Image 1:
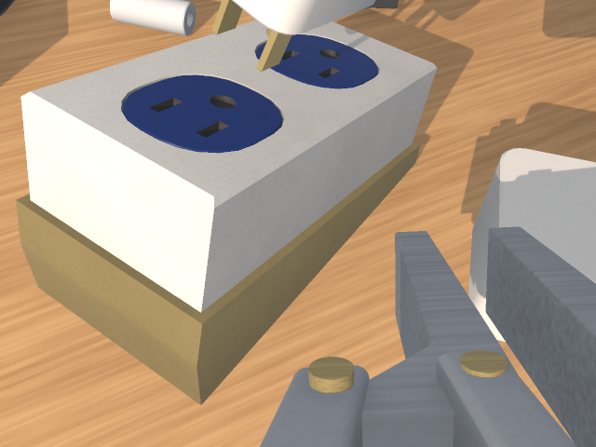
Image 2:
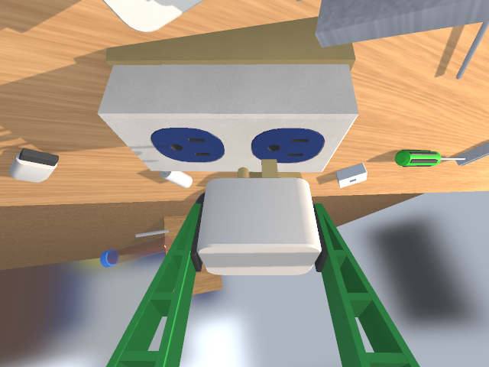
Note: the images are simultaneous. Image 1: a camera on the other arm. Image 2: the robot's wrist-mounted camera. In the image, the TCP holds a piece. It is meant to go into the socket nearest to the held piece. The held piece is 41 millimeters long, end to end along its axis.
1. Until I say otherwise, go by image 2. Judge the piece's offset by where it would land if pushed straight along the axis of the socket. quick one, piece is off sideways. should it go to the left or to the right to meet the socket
to the right
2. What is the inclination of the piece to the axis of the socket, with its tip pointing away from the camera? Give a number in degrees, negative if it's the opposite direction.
15
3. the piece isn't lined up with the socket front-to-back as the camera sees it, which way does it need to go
back, away from the camera
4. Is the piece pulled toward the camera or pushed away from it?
pulled
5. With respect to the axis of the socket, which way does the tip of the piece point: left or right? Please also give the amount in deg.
Left, 2°
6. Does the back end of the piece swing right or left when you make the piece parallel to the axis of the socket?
Left
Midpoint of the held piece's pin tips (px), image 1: [259, 43]
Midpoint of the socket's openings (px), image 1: [205, 109]
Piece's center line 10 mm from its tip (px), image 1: [276, 3]
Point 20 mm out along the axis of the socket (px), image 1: [214, 17]
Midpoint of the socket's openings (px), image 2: [286, 148]
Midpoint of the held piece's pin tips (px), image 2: [256, 169]
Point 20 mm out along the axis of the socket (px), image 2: [288, 188]
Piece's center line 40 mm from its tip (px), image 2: [258, 260]
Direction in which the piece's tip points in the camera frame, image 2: [0.01, -0.79, 0.62]
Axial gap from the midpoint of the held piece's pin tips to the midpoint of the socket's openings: 12.3 mm
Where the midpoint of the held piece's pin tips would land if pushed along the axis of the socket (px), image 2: [256, 145]
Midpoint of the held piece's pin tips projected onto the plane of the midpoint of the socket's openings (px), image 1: [251, 94]
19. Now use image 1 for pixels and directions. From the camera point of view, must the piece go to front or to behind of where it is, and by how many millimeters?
To front, 10.3 mm
